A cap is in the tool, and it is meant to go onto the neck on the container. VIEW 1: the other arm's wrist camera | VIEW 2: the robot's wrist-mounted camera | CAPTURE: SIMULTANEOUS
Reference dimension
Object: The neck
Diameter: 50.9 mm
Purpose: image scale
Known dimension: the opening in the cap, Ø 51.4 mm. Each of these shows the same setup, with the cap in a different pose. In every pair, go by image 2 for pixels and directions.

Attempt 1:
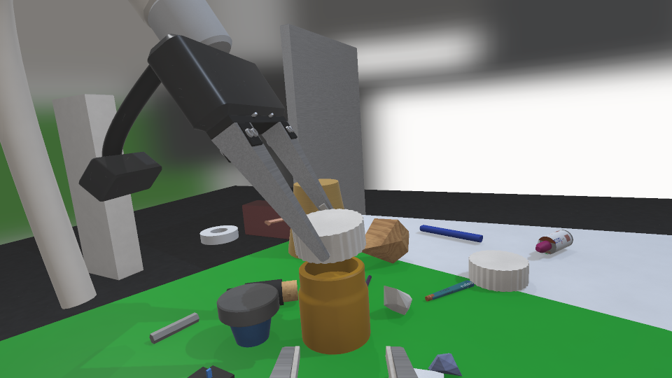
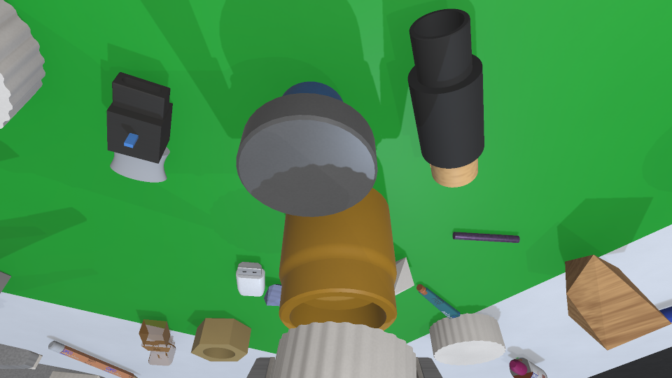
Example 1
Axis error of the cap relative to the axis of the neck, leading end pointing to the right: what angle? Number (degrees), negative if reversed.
6
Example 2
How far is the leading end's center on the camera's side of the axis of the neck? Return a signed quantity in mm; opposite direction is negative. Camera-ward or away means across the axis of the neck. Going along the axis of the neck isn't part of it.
0.1
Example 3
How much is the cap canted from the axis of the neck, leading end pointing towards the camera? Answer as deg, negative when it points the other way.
-2
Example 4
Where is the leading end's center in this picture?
[346, 352]
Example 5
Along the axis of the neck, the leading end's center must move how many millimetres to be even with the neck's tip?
14.3 mm

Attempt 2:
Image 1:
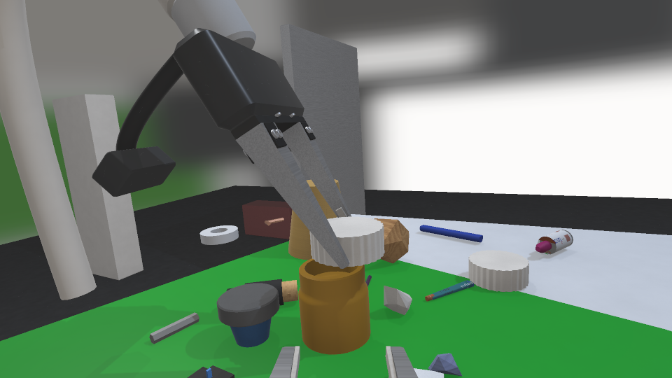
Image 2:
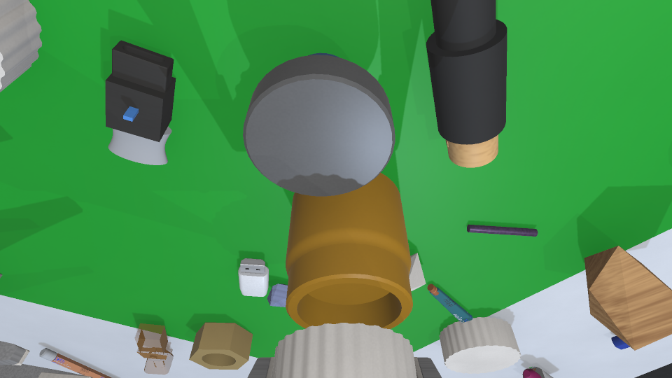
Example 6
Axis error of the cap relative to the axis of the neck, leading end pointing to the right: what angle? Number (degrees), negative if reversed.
0
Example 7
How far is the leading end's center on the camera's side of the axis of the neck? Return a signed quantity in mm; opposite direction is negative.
-13.6
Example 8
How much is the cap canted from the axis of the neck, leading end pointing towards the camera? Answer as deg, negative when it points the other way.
1
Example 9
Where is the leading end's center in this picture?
[343, 352]
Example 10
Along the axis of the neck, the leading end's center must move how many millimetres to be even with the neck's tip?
11.2 mm
